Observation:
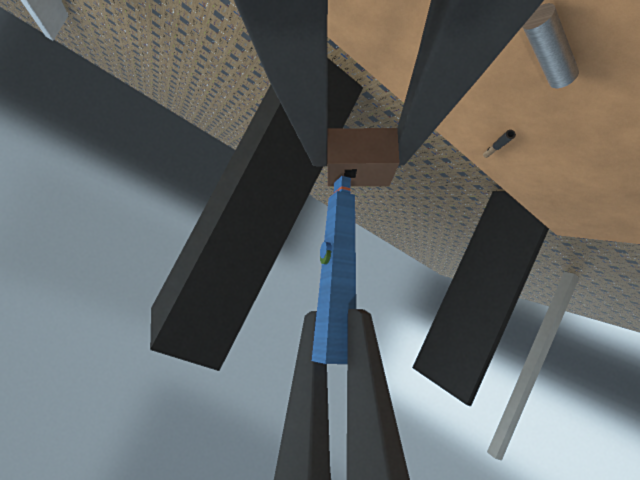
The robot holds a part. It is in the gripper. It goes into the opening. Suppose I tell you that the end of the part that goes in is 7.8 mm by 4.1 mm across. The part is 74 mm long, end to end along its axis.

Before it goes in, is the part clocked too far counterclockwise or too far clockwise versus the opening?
clockwise
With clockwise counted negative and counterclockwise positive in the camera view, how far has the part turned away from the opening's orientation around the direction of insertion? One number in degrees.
-23°
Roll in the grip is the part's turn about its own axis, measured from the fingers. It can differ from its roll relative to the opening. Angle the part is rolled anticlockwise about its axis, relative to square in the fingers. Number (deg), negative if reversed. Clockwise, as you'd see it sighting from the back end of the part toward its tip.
+24
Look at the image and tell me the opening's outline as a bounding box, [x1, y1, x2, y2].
[343, 169, 357, 178]
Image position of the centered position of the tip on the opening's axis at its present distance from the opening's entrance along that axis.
(350, 180)
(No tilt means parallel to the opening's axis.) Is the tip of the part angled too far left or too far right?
Too far right
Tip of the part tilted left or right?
Right
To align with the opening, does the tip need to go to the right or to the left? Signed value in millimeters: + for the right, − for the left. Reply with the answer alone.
+3.4
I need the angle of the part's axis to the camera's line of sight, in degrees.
65 degrees
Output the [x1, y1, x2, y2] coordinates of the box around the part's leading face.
[334, 175, 350, 184]
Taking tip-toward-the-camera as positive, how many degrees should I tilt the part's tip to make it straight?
2 degrees
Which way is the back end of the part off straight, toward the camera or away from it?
Toward the camera, by 2°.
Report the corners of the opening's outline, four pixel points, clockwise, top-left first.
(344, 169), (357, 169), (355, 178), (343, 178)
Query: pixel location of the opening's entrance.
(350, 173)
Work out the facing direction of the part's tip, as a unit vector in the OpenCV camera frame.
[0.06, -0.96, 0.27]
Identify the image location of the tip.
(342, 180)
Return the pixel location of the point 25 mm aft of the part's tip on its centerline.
(339, 236)
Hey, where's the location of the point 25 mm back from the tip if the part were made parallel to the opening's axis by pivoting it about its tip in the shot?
(343, 236)
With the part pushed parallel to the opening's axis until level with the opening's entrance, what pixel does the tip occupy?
(342, 173)
